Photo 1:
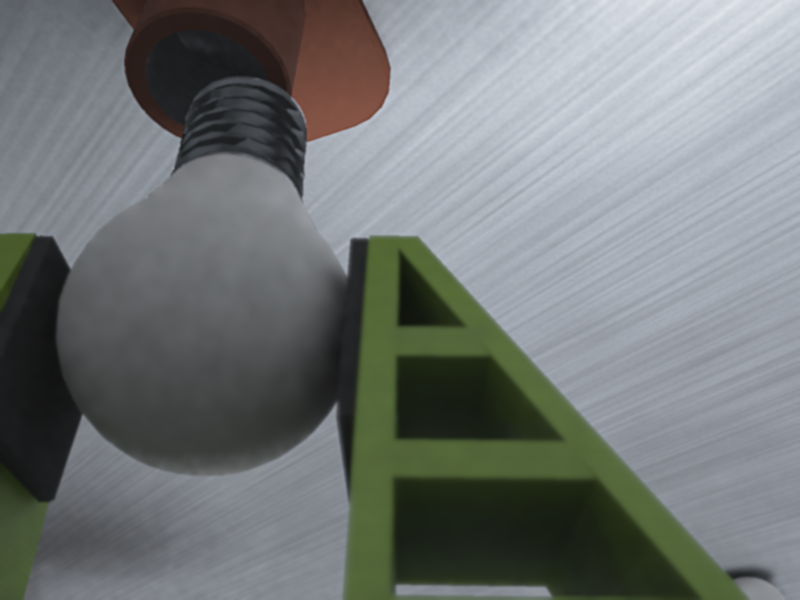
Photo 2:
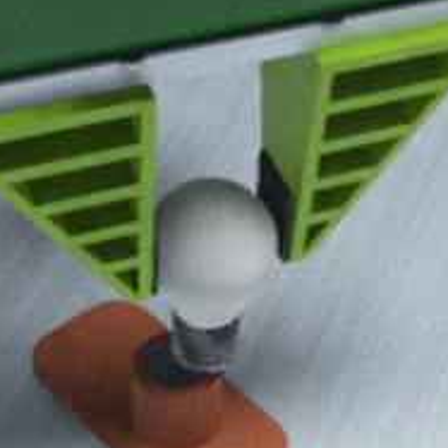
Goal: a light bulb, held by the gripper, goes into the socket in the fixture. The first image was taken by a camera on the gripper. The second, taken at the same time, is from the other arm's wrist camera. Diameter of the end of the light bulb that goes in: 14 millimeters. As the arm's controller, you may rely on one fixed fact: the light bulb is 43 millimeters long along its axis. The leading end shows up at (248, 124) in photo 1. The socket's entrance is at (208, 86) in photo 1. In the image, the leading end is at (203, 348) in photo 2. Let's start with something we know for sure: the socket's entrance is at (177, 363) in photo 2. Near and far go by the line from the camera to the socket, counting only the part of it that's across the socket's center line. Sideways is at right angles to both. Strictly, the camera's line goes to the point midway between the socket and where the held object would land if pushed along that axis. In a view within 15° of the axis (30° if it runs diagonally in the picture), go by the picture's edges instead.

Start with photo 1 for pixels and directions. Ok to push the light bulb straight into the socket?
No. Swing the light bulb's back end 2.0 deg left, pivoting on its leading end. Shift the light bulb 5.5 mm left. Then guide it straight in.
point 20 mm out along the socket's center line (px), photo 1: (172, 203)
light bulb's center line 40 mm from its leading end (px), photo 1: (197, 428)
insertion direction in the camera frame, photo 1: [0.01, -0.78, 0.63]
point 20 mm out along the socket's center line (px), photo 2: (176, 298)
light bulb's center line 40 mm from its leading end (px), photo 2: (212, 204)
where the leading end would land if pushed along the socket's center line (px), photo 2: (203, 363)
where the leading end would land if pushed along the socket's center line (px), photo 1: (254, 100)
